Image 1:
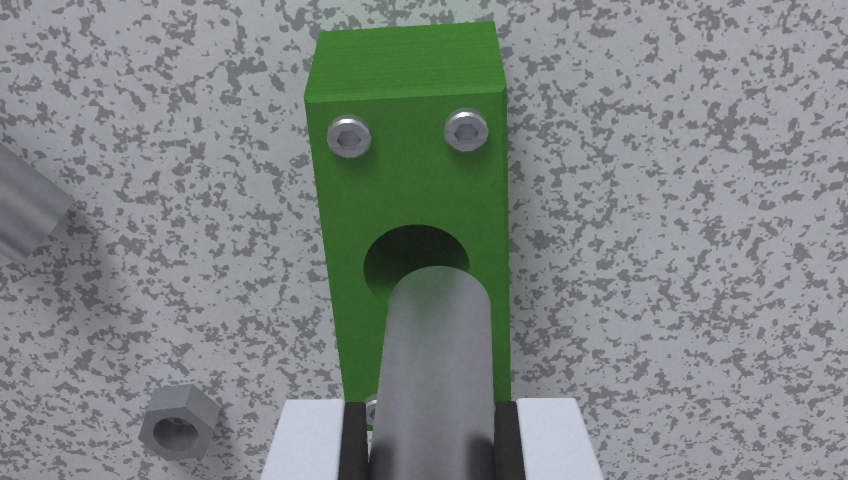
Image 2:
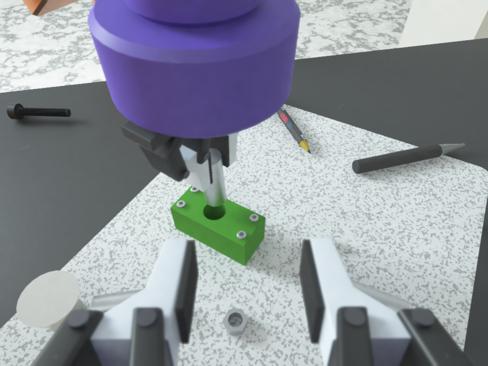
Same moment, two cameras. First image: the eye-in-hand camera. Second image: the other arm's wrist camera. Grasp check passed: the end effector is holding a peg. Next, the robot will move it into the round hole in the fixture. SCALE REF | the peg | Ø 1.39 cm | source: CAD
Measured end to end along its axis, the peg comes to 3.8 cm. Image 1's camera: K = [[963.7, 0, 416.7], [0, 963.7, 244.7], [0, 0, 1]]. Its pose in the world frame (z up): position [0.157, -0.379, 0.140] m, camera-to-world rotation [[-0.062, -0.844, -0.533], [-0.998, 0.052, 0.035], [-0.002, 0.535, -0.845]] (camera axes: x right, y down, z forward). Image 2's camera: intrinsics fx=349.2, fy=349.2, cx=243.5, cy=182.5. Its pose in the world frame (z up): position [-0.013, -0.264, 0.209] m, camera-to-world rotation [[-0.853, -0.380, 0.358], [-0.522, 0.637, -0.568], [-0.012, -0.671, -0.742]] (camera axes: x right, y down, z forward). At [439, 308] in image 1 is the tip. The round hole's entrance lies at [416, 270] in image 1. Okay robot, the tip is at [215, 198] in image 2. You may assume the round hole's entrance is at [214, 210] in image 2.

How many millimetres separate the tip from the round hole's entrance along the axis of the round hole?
9.9 mm
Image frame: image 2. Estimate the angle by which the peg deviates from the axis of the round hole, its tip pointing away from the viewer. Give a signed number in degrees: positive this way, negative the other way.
2
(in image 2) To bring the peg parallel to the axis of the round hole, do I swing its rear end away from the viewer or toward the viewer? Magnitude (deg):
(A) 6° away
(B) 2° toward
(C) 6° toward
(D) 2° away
D
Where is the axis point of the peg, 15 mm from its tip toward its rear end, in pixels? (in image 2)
[213, 183]
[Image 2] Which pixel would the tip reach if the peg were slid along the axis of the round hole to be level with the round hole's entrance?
[217, 207]
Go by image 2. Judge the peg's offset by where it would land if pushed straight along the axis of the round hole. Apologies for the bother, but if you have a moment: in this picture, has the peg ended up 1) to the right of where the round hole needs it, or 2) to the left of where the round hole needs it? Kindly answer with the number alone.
1
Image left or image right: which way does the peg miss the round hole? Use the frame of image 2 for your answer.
Image right
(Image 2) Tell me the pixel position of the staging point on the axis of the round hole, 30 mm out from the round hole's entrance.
[210, 180]
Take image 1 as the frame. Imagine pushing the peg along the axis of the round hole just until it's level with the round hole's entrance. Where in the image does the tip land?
[438, 267]
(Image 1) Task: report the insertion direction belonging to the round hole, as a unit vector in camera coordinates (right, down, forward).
[0.00, -0.53, 0.85]
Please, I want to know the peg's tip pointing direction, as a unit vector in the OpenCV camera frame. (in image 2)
[0.04, 0.64, 0.77]
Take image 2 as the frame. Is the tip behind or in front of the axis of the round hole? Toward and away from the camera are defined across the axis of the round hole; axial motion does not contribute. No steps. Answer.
behind
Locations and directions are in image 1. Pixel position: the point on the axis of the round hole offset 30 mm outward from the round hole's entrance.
[416, 411]
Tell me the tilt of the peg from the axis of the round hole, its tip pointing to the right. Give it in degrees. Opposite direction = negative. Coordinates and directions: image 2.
2
